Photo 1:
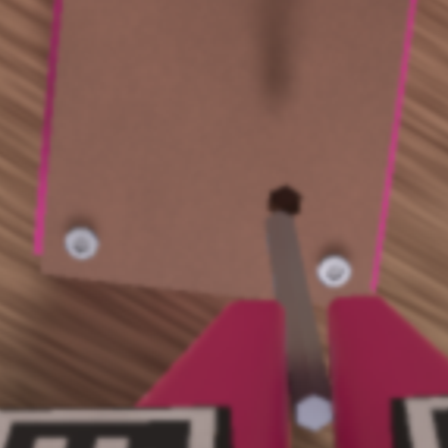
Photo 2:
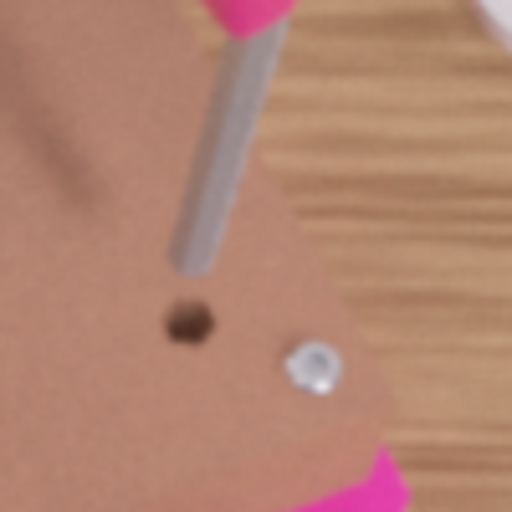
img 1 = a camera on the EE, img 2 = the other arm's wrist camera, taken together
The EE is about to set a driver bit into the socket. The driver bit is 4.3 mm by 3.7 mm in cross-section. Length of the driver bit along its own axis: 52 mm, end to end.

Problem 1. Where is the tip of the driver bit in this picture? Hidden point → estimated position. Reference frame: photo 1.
(279, 225)
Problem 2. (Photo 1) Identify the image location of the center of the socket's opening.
(284, 202)
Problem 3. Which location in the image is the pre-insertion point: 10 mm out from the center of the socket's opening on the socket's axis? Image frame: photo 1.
(287, 226)
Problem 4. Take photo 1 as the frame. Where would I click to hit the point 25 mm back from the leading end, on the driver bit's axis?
(293, 300)
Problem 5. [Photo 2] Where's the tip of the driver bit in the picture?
(190, 259)
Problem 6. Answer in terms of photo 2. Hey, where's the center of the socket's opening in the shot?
(188, 321)
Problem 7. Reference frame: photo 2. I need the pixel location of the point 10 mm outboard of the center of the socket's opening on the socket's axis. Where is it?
(201, 262)
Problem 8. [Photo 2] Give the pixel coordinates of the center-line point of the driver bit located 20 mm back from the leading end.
(229, 124)
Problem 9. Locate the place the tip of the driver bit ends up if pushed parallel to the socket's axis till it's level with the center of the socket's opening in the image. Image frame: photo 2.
(176, 323)
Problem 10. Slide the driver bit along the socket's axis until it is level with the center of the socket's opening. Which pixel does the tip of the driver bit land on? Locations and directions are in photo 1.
(277, 200)
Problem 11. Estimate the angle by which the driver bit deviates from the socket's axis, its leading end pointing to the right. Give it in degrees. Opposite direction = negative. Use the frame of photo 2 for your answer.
-2.1
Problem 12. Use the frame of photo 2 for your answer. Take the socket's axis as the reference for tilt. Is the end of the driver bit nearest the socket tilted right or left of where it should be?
left
